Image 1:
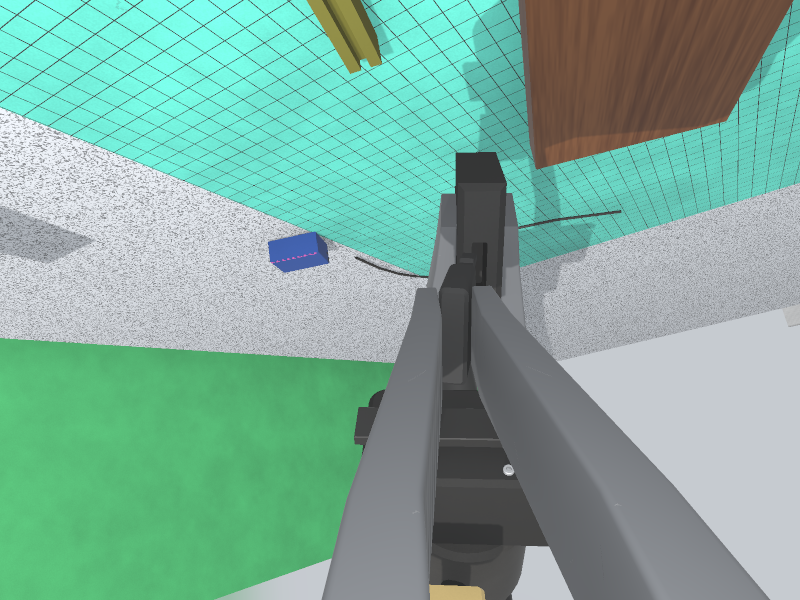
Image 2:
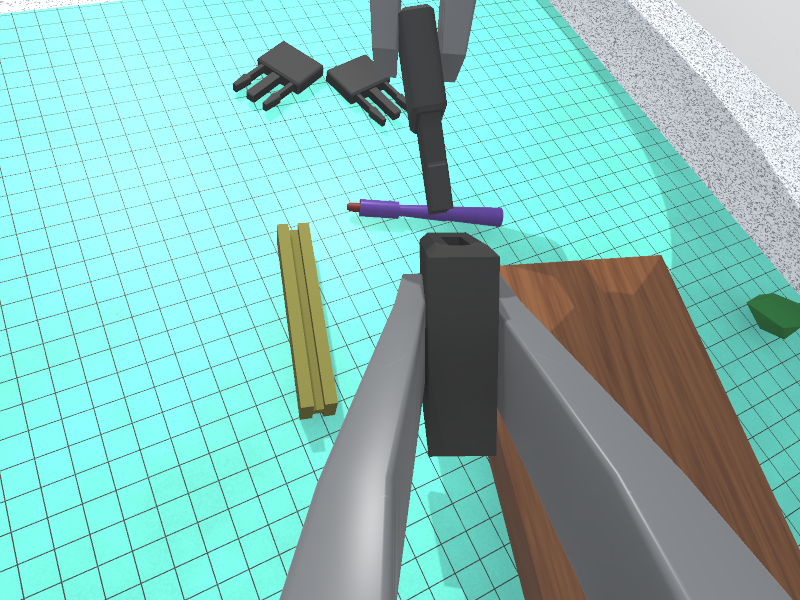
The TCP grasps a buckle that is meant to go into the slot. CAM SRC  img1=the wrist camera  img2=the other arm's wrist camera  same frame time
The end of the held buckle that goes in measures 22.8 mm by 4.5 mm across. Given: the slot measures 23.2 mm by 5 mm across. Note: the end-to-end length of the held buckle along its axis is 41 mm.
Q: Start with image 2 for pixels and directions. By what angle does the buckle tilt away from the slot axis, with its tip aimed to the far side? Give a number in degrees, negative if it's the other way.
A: -4
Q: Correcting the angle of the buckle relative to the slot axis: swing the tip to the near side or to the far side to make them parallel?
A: Far side
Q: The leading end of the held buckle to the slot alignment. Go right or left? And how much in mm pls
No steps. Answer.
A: Right, 3.4 mm
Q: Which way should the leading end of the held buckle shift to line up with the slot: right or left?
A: Right
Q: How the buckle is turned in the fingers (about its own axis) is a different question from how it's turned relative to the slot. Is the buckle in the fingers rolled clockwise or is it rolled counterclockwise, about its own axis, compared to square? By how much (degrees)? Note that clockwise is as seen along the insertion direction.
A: Clockwise, 1°
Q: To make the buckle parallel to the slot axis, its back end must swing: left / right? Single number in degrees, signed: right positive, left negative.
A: 8
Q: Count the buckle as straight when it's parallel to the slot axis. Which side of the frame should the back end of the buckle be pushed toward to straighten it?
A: Right
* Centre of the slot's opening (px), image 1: [478, 276]
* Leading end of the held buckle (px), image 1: [468, 284]
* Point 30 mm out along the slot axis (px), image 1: [484, 319]
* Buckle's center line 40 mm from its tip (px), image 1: [453, 337]
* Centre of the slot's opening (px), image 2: [454, 240]
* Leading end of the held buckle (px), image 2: [440, 211]
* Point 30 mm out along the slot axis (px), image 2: [455, 105]
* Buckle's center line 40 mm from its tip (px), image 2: [414, 33]
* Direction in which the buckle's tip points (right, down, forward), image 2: [0.15, 0.98, 0.09]
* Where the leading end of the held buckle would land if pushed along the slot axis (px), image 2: [440, 240]
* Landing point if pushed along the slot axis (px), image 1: [468, 275]
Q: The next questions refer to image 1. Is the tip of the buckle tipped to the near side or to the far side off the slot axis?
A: Far side
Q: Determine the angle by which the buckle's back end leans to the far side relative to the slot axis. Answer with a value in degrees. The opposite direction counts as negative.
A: -6
